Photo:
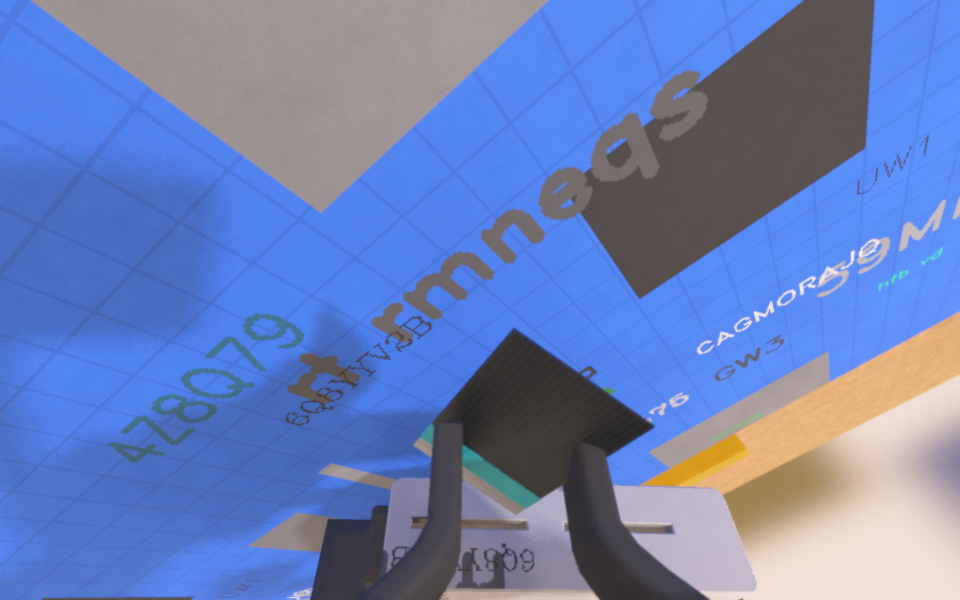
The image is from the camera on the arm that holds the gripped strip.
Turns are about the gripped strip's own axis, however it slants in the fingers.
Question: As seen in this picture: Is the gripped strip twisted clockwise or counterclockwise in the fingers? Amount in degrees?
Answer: clockwise, 23°
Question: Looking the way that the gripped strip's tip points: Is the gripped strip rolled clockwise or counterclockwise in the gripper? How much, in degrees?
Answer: clockwise, 23°
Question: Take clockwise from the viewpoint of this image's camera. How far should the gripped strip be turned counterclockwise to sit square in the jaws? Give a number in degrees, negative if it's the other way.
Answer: 23
